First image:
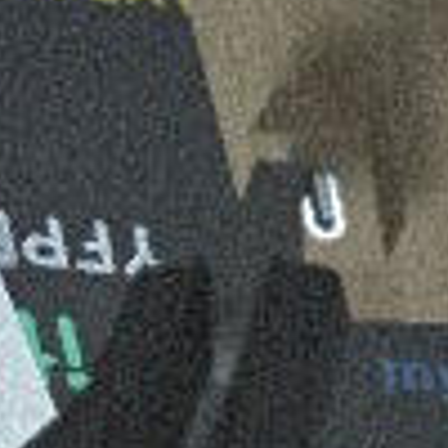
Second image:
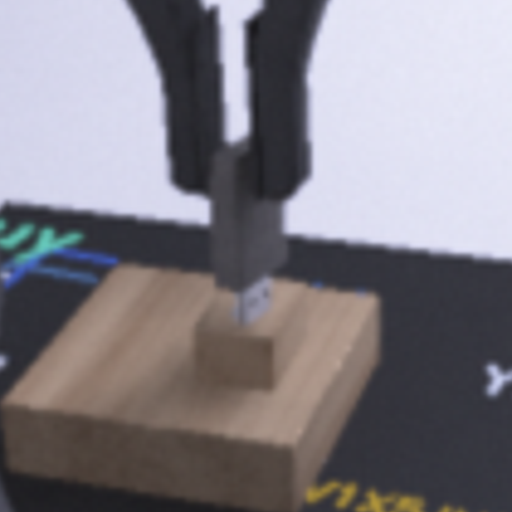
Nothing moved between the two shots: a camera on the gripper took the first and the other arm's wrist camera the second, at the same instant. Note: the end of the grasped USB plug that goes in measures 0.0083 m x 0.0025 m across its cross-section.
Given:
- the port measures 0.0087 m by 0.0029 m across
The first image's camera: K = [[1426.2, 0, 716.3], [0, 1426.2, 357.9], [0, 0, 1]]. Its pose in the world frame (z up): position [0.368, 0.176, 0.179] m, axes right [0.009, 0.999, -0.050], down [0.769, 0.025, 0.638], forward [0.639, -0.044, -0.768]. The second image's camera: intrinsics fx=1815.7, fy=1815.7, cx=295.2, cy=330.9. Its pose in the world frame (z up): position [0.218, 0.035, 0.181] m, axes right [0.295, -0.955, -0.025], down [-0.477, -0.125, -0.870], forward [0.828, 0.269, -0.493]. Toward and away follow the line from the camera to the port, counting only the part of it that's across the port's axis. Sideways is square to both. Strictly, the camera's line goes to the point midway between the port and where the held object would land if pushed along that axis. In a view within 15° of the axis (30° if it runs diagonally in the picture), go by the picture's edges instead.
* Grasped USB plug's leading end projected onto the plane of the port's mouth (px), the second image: (254, 318)
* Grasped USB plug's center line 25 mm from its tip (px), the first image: (243, 321)
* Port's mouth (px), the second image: (250, 304)
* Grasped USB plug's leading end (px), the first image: (295, 174)

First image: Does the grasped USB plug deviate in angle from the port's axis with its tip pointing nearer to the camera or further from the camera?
Nearer
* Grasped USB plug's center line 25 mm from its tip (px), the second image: (245, 166)

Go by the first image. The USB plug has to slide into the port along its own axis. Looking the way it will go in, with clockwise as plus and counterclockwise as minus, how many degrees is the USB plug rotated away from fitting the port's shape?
+12°
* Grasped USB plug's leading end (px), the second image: (254, 315)

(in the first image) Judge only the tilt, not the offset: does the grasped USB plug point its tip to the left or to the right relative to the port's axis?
Left

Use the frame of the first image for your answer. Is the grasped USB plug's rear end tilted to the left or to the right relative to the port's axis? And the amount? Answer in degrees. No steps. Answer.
Right, 5°
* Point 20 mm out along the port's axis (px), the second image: (245, 192)
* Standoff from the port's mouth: 0.4 mm
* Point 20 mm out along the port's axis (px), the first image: (271, 305)
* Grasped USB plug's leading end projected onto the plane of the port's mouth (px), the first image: (296, 172)
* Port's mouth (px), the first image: (320, 202)

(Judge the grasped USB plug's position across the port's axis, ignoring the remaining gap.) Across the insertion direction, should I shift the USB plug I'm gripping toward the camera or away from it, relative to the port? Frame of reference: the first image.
I should shift it away from the camera.

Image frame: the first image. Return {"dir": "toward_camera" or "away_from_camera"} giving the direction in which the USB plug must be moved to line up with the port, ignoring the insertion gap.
{"dir": "away_from_camera"}

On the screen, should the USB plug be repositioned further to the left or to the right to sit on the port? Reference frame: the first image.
It should be repositioned further to the right.

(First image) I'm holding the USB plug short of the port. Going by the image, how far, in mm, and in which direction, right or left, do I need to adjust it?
3.9 mm, right
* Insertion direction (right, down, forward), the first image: [0.05, -0.64, 0.77]

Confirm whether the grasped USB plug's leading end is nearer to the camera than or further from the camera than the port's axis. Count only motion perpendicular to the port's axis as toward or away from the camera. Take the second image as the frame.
Nearer

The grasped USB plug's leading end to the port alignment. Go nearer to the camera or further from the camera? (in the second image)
Further

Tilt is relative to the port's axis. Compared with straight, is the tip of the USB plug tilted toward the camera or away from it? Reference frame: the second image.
The tip is tilted 5° toward the camera.

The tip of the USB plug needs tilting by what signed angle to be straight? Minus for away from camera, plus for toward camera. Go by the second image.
-5°
